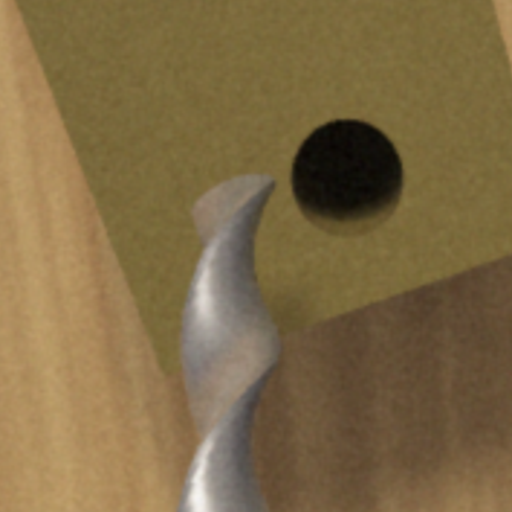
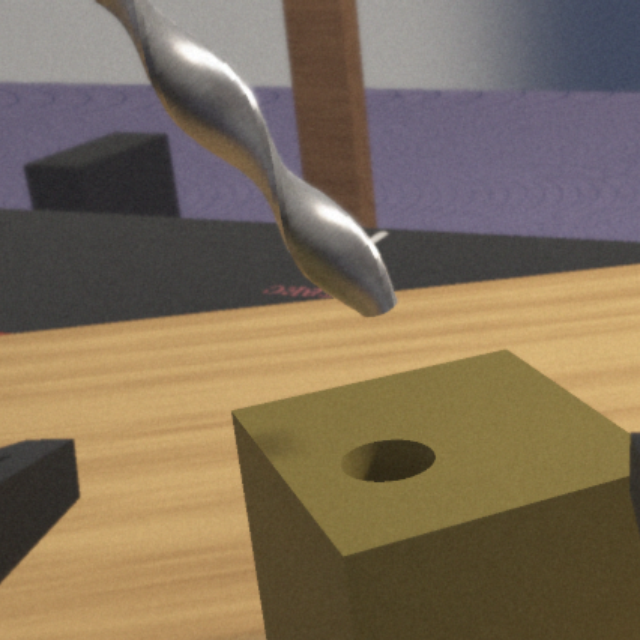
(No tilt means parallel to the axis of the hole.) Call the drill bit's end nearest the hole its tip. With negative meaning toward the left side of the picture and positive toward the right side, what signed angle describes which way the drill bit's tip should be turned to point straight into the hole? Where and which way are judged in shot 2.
-33°
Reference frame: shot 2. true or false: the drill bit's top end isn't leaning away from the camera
true
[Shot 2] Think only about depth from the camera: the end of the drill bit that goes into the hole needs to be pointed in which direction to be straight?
Toward the camera
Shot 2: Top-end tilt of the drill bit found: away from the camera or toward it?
The top end is tilted 2° toward the camera.
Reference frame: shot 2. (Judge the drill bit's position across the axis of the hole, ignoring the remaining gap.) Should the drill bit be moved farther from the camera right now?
No
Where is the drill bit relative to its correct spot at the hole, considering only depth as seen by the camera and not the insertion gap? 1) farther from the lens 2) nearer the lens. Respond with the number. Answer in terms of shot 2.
1
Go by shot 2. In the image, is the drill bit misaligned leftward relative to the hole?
No
